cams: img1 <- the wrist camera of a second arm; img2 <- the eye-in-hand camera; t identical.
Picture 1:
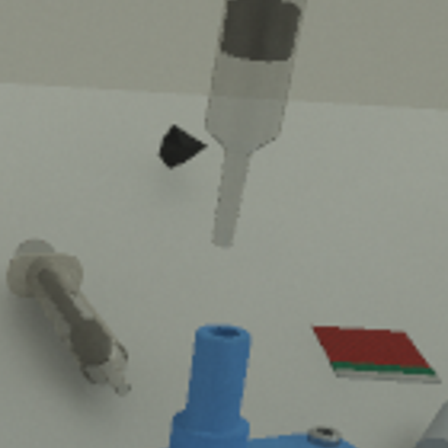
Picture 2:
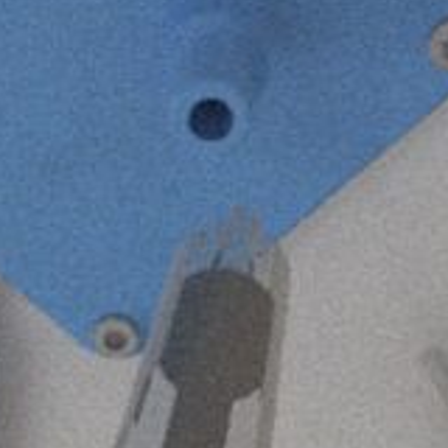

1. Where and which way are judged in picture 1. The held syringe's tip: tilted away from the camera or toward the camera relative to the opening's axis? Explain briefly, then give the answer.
If it were straight, the held syringe would be seen about 77° from end-on
It's seen about 69° from end-on
Its rear end leans 77 - 69 = 8° toward the camera, so its tip points away from the camera
Answer: Away
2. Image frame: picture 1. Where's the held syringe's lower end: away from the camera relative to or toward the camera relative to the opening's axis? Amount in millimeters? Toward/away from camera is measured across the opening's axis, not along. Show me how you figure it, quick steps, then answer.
Picture 1: tip at (221, 243), opening at (224, 332)
Picture 2: tip at (243, 219), opening at (210, 120)
Let g be the gap along the axis, d the offset away from picture 1's camera, and s the offset to the right in picture 1
s ≈ -2.3 mm
In picture 1 it looks 13.5 mm out along the axis: 0.96 g + 0.3 d = 13.5
In picture 2 it looks 9.9 mm out along the axis: 0.38 g + 0.9 d + 0.23 s = 9.9
Solving: g = 12.0 mm, d = 6.5 mm
Answer: Away, 6.5 mm
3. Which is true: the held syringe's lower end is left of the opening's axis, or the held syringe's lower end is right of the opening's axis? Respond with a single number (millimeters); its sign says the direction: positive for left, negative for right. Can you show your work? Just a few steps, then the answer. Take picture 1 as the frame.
Tip at (221, 243), opening at (224, 332)
Gap along the axis ≈ 12.1 mm
Pushed straight in, it lands at (211, 318)
Its miss has a component of 14.3 px left
Scale that way ≈ 6.25 px/mm
Offset = 14.3 / 6.25 = 2.3 mm
Answer: 2.3
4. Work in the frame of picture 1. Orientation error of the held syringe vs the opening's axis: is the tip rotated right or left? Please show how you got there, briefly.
Tip at (221, 243)
30 mm back along its center line: (258, 38)
If it were straight, that would be at (250, 32)
The difference has a component of 8.7 px right
At about 7.09 px/mm, that's 8.7 / 7.09 = 1.2 mm
Its rear end leans asin(1.2 / 30) = 2° that way, so its tip points left
Answer: Left
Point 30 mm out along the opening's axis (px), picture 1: (253, 130)
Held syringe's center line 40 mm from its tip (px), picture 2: (209, 377)
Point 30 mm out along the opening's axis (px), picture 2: (204, 247)
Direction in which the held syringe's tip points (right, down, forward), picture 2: [0.14, -0.45, 0.88]
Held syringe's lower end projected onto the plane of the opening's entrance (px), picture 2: (243, 171)
